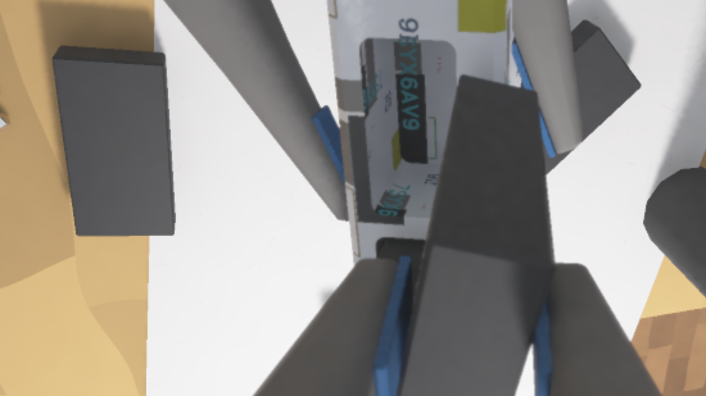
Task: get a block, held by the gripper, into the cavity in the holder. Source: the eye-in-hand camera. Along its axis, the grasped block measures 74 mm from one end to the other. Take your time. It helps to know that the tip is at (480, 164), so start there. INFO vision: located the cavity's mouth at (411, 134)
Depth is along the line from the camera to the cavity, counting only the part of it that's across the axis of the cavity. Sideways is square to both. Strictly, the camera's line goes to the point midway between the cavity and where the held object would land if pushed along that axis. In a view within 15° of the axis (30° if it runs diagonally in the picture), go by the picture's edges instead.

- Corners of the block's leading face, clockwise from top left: (463, 77), (533, 93), (495, 241), (431, 227)
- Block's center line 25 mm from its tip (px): (476, 213)
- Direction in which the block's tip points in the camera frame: [0.03, -0.52, 0.85]
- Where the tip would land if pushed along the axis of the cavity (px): (481, 159)
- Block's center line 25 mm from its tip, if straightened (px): (463, 216)
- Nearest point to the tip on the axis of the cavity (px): (409, 138)

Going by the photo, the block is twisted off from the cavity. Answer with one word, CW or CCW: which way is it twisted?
CW

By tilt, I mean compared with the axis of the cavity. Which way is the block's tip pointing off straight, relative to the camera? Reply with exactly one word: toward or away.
away

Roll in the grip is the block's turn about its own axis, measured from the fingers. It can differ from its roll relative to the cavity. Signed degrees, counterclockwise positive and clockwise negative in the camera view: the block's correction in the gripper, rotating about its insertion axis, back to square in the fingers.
12°

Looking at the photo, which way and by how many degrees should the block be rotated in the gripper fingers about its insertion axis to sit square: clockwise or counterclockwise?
counterclockwise, 12°

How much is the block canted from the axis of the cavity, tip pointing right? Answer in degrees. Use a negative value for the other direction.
-4

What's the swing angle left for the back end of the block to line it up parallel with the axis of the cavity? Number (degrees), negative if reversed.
+4

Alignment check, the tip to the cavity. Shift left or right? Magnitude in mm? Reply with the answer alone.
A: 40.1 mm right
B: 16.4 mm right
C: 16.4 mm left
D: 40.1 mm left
C

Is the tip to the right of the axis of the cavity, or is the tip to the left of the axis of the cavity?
Right
